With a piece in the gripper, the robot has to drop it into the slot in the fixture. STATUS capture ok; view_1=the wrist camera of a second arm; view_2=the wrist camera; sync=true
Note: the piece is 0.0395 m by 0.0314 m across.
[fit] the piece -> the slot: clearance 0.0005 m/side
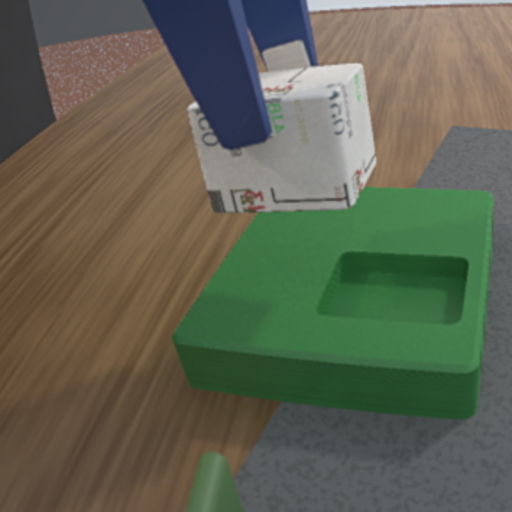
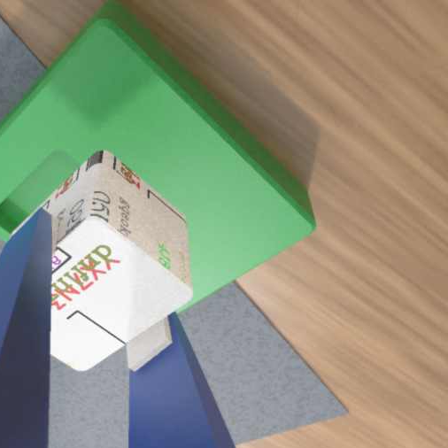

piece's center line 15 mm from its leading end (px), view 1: [286, 134]
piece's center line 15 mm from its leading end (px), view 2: [91, 264]
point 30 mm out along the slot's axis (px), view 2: [36, 272]
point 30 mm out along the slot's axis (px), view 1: [389, 192]
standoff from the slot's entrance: 30.5 mm
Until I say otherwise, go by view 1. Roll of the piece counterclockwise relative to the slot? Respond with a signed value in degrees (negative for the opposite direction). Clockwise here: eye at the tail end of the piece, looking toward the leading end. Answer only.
0
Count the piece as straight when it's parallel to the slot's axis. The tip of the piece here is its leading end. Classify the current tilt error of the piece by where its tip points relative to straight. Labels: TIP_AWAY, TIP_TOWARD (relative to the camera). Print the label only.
TIP_TOWARD
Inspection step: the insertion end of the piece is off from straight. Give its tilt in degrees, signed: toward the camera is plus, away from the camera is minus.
3°
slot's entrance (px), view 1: [395, 284]
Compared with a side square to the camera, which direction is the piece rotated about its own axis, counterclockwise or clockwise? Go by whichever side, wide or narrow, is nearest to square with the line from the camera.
clockwise
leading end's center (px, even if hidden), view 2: [96, 228]
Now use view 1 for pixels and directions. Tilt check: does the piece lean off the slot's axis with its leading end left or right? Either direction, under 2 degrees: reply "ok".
right
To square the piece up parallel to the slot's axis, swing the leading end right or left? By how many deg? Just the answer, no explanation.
3 degrees left
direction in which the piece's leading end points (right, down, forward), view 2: [0.08, -0.60, 0.79]
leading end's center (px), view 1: [296, 186]
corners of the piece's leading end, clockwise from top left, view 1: [254, 167], [376, 161], [350, 209], [211, 213]
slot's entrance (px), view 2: [58, 213]
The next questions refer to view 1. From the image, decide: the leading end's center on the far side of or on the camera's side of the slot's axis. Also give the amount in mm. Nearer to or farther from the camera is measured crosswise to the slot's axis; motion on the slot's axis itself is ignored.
8.6 mm to the far side
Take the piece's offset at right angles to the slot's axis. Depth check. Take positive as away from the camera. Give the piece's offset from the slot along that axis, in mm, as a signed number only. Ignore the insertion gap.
+8.6
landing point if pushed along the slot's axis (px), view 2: [111, 169]
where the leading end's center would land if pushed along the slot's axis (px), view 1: [310, 277]
